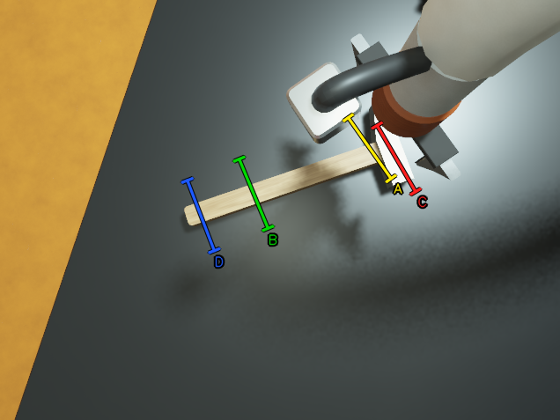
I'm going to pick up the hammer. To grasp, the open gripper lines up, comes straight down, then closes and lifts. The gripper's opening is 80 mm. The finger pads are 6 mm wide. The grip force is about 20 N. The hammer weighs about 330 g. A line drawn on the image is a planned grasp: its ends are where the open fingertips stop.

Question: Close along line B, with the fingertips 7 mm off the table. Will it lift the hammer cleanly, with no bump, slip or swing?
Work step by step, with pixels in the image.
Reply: Open fingertips: (239, 159) and (268, 228)
Way in: clear.
The fingers overlap it by 10 mm from their tips.
Width at the pads: 20 mm
Once gripped, the pads press on it about 5° from head-on.
Weight: about 330 g
Center of mass: (374, 156), 134 mm horizontally from the middle of where it's gripped
That's more twist than the pads can resist.
Answer: No.
